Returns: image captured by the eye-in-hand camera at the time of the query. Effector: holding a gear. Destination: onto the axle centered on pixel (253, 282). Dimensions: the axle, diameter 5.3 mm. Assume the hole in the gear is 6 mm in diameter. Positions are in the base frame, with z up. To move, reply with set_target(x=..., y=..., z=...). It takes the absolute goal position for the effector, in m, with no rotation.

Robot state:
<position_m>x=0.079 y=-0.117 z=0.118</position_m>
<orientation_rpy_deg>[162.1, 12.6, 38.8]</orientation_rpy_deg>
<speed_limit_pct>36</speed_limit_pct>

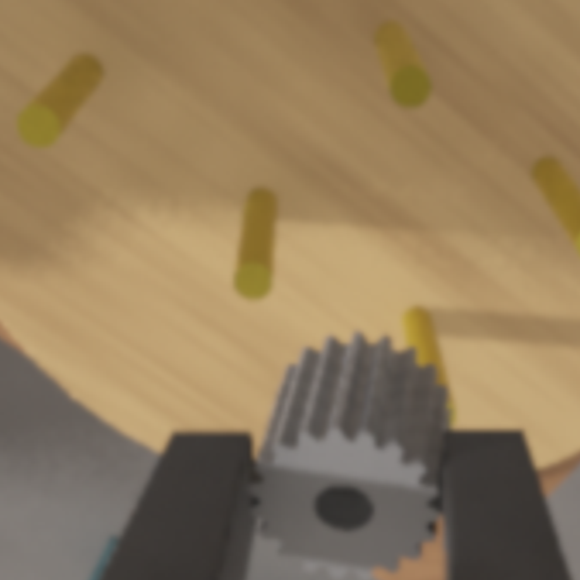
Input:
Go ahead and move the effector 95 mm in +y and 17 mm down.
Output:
set_target(x=0.079, y=-0.022, z=0.101)
